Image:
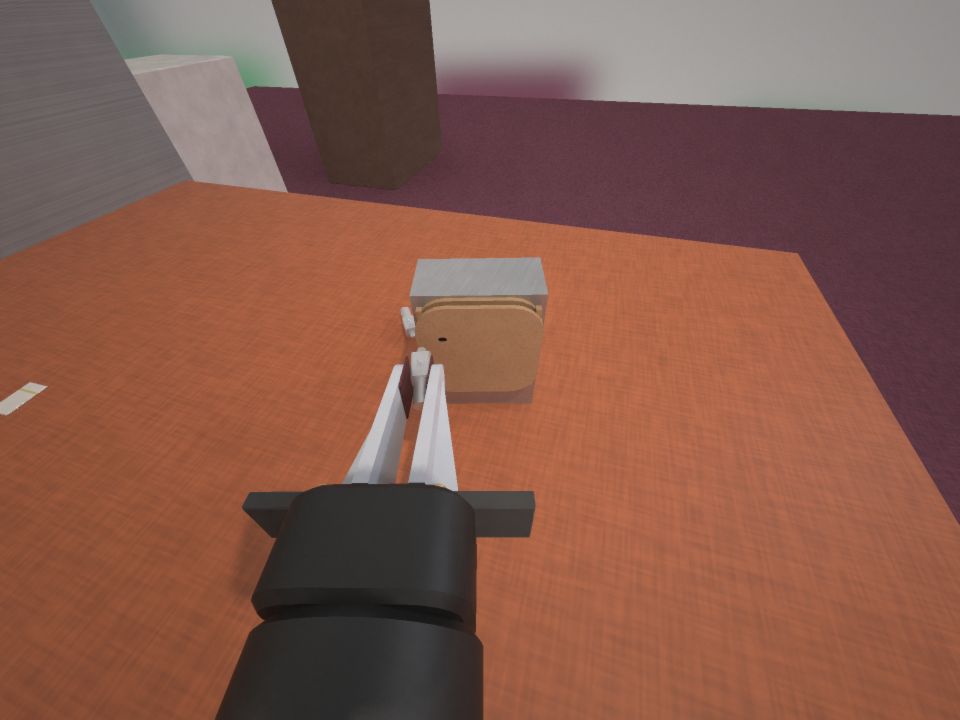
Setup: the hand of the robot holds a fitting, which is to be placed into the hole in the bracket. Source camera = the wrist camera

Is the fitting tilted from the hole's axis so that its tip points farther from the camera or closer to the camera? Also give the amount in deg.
1.5° farther

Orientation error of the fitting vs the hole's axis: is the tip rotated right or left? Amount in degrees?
6.6° left

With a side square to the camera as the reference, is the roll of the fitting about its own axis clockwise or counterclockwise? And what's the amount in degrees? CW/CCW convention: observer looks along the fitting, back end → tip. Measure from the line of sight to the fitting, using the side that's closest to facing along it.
Unclear from this view: probably between 22.0° clockwise and 18.0° counterclockwise. I'd look again from closer, or from another side.

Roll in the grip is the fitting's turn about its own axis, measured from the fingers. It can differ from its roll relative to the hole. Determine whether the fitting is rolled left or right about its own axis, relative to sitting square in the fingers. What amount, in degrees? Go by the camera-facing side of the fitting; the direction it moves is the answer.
Can't tell exactly from this view: somewhere between 24.0° left and 16.0° right. A closer look or another angle would help.

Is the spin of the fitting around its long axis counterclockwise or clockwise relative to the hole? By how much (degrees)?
Unclear from this view: somewhere between 22.0° clockwise and 18.0° counterclockwise. A closer look or another angle would help.

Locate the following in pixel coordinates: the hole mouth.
(442, 339)

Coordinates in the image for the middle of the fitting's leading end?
(421, 348)

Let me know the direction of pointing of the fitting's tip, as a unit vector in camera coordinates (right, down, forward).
[-0.11, -0.72, 0.68]

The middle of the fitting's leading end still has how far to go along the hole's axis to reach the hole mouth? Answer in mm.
8 mm

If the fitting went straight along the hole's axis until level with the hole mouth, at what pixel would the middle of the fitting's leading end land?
(423, 338)

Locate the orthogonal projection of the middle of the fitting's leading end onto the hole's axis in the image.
(441, 349)
